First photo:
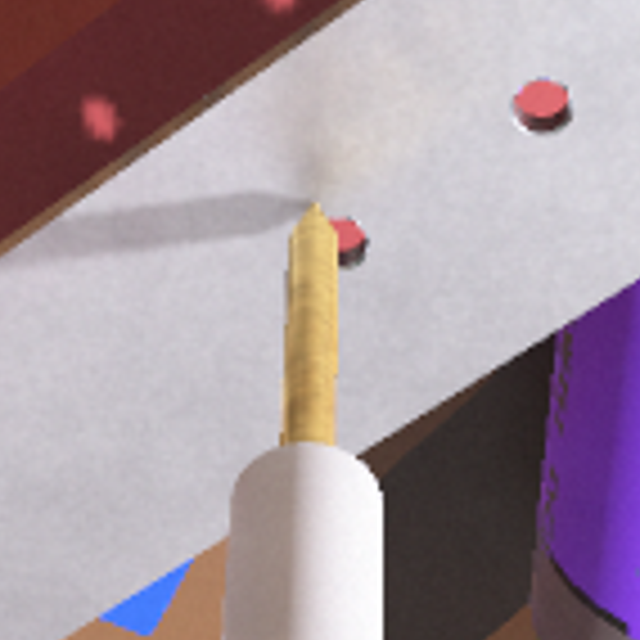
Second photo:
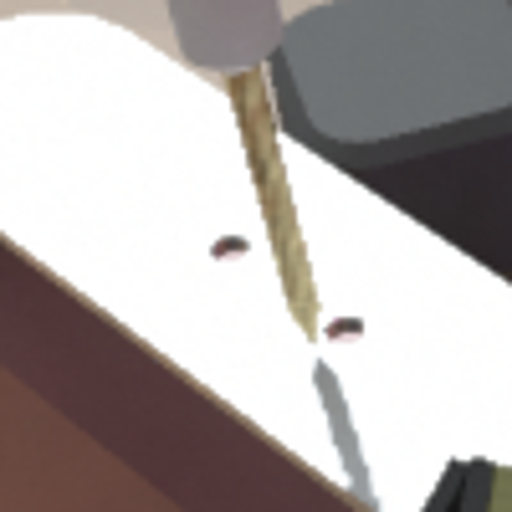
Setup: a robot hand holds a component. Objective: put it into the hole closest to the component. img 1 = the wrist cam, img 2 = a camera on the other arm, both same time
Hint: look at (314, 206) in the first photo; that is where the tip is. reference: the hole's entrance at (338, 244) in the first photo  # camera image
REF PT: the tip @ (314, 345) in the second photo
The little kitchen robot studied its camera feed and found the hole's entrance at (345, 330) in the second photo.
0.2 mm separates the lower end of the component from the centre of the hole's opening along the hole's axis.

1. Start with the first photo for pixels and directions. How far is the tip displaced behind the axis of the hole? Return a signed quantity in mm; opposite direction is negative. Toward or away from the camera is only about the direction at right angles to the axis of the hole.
-2.8
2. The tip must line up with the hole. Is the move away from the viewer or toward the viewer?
away
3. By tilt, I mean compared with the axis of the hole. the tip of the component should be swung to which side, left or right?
right
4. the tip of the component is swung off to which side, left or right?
left
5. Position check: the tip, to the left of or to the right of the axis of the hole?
left
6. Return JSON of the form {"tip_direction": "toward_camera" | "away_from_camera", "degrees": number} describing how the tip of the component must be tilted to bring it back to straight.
{"tip_direction": "toward_camera", "degrees": 2}
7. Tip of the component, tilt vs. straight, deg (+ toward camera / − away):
-2°
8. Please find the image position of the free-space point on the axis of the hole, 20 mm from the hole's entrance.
(324, 415)
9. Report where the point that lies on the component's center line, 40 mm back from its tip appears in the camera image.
(304, 550)
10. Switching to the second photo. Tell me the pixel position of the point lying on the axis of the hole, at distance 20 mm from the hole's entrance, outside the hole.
(313, 170)
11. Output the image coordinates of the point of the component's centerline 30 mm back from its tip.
(246, 90)
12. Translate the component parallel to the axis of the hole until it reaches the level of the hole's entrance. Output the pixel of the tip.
(314, 346)
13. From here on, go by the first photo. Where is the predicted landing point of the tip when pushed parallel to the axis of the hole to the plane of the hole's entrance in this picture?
(314, 204)
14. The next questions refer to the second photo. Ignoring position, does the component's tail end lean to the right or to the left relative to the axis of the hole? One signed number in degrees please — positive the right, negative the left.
-2
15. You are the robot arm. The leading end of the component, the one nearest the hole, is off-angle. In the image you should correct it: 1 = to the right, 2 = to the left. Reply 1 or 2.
2
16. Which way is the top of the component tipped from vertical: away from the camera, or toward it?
away
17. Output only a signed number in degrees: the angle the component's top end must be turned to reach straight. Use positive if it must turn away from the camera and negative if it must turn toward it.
-2
